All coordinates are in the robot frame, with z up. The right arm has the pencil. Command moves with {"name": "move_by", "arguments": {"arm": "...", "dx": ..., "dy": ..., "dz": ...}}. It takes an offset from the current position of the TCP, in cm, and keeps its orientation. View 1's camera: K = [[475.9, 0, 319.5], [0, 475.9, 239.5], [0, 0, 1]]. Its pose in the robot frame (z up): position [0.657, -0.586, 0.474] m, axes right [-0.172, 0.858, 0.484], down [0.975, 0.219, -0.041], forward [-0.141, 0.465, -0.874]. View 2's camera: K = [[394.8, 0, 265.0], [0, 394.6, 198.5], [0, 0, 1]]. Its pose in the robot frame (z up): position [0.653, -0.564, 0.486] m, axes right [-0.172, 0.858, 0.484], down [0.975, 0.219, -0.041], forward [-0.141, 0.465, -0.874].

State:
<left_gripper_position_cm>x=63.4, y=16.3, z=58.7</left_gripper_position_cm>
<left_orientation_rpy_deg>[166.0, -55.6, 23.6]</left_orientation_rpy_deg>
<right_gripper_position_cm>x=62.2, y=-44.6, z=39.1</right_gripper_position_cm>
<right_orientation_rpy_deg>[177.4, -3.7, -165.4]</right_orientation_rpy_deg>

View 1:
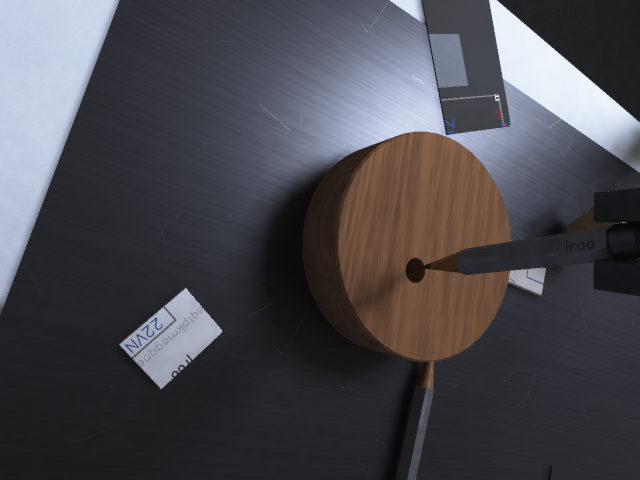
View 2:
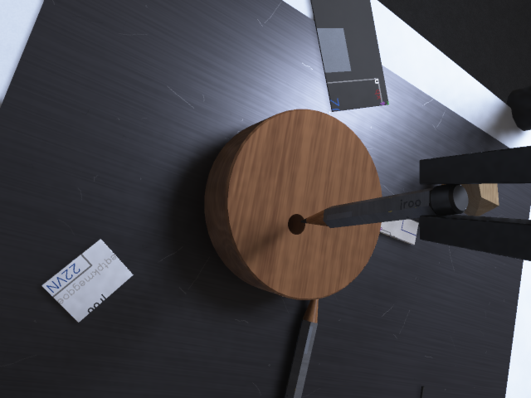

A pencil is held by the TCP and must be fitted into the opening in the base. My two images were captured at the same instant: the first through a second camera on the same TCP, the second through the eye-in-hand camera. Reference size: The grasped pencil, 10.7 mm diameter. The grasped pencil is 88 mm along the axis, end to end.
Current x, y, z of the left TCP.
x=63.4, y=16.3, z=58.7
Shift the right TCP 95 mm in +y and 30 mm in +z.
{"name": "move_by", "arguments": {"arm": "right", "dx": 0.0, "dy": 9.5, "dz": 3.0}}
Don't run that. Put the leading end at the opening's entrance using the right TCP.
{"name": "move_by", "arguments": {"arm": "right", "dx": 0.1, "dy": 0.1, "dz": -0.6}}
